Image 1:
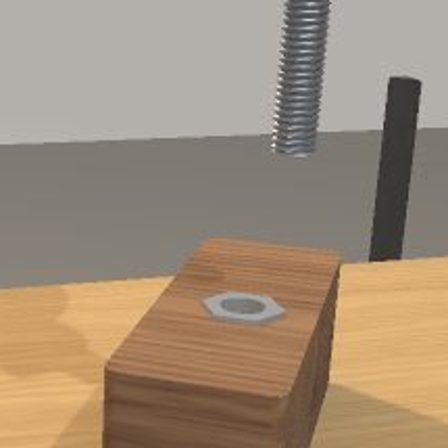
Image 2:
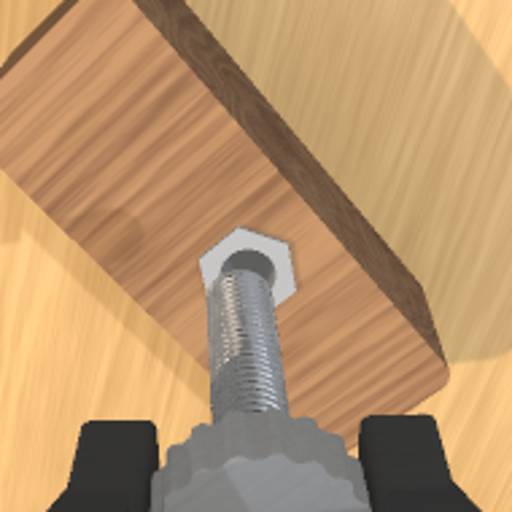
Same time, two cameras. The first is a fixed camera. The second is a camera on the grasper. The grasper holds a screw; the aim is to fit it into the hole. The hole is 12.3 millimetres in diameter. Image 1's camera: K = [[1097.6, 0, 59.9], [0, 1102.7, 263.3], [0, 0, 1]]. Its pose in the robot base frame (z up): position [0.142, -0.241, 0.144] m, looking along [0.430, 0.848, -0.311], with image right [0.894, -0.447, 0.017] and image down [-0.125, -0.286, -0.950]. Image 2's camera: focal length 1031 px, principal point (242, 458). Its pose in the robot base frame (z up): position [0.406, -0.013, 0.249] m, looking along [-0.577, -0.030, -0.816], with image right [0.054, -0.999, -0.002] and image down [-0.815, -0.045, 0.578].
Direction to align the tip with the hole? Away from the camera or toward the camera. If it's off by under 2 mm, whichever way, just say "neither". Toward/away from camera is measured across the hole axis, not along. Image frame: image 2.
Away

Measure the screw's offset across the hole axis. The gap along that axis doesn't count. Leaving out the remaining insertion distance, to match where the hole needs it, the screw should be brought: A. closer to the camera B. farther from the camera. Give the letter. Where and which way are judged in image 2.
B

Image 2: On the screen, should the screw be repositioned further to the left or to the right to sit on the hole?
It should be repositioned further to the right.

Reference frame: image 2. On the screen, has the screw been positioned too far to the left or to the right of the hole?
It has been positioned too far to the left.

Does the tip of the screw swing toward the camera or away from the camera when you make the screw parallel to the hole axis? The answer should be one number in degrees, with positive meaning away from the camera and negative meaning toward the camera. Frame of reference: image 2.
1
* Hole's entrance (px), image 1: (242, 305)
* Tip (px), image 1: (292, 152)
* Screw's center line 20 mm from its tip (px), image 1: (300, 75)
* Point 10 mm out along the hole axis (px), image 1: (245, 269)
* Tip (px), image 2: (239, 298)
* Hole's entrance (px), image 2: (247, 275)
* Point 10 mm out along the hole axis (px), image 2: (248, 296)
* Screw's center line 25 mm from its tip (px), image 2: (246, 372)
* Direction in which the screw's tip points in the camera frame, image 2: [-0.04, -0.59, 0.80]
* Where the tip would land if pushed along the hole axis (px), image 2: (240, 212)
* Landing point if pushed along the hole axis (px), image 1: (280, 295)

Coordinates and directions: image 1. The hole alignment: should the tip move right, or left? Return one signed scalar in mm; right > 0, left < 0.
-10

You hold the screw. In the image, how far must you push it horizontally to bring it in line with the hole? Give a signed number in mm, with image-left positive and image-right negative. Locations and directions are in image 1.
+10 mm
